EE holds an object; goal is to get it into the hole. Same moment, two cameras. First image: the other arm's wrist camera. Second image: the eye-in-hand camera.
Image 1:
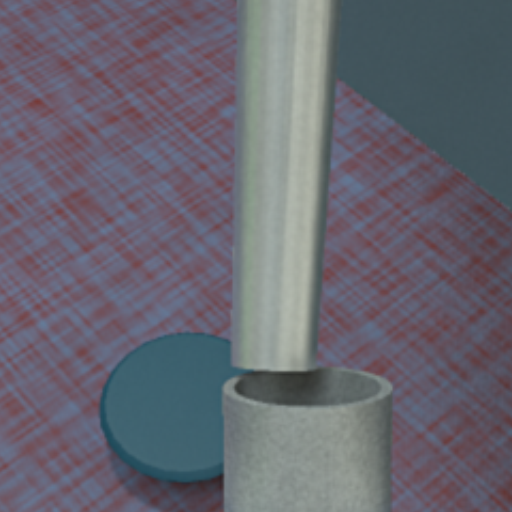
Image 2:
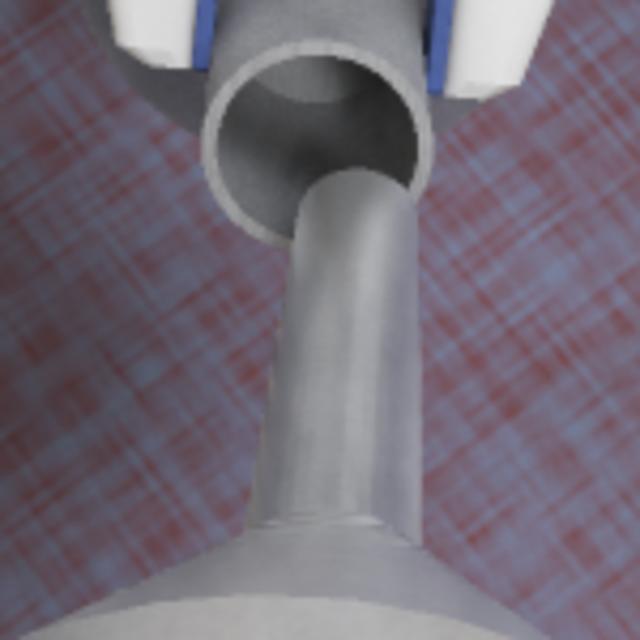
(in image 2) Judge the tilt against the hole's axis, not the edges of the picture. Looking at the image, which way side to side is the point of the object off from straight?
Right
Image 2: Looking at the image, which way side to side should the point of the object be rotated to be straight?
Left
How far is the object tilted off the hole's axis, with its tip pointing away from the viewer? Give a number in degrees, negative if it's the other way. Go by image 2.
-8
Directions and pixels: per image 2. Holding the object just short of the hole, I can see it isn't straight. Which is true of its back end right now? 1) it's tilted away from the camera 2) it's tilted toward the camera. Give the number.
1
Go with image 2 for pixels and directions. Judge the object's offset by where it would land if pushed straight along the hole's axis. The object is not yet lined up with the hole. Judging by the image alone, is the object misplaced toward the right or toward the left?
Toward the right
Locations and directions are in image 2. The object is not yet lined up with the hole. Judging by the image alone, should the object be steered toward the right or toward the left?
Toward the left
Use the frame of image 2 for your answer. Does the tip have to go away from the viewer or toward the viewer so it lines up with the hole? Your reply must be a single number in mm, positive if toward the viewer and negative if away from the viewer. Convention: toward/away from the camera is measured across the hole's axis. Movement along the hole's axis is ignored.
6.4
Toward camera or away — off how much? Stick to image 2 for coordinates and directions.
6.4 mm away from the camera.
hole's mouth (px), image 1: [307, 386]
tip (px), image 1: [273, 366]
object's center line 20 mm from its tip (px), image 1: [280, 204]
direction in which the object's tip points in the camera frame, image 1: [-0.04, 1.00, -0.03]
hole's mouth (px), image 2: [317, 149]
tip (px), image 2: [358, 220]
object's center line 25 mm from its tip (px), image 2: [344, 391]
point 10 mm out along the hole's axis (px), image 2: [317, 196]
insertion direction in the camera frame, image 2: [0.00, -0.41, 0.91]
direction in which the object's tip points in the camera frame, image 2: [0.06, -0.54, 0.84]
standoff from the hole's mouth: 1.0 mm
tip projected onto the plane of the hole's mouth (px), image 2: [357, 215]
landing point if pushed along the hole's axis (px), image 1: [273, 374]
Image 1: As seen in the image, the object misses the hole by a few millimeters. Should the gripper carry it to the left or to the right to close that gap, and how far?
To the right, 4.1 mm
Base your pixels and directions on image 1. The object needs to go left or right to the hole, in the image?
Right
